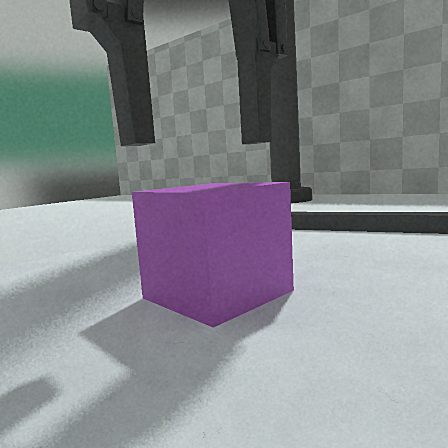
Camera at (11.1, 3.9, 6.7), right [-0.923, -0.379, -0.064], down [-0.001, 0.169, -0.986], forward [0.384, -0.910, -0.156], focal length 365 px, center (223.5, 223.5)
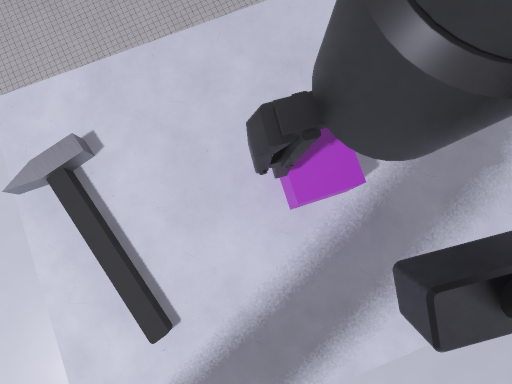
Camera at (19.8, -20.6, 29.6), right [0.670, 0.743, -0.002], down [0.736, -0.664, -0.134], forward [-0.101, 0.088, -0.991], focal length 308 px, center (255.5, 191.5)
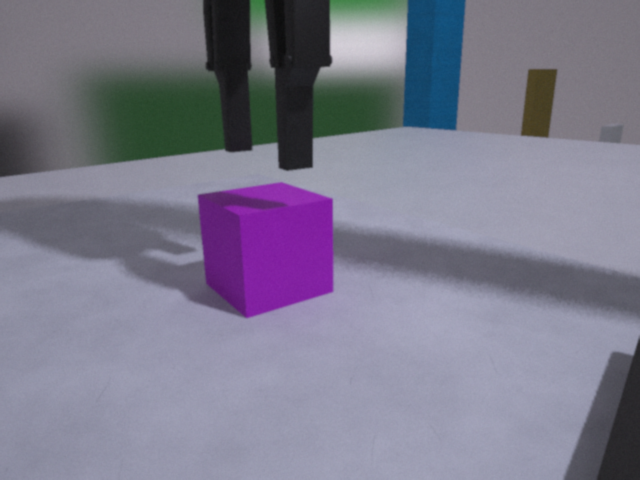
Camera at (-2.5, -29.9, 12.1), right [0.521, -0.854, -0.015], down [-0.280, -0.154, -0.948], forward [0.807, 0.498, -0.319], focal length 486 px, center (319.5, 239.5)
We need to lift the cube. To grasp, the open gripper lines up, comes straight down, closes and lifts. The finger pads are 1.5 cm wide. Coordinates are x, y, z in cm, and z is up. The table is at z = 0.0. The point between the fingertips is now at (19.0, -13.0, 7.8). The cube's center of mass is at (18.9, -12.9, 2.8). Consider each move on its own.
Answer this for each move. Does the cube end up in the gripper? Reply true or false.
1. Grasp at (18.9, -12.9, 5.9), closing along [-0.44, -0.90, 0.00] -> false
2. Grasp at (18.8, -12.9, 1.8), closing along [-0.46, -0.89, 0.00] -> true
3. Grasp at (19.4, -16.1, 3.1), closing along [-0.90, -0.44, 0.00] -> false
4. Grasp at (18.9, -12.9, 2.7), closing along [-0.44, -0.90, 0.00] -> true
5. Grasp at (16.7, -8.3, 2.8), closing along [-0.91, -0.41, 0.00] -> false
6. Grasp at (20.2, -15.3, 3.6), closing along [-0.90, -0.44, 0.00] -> false
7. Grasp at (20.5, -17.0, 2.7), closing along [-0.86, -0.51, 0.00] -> false
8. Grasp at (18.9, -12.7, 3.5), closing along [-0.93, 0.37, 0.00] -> true
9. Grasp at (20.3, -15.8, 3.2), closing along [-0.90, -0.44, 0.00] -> false
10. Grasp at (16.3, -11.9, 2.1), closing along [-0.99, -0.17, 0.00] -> false
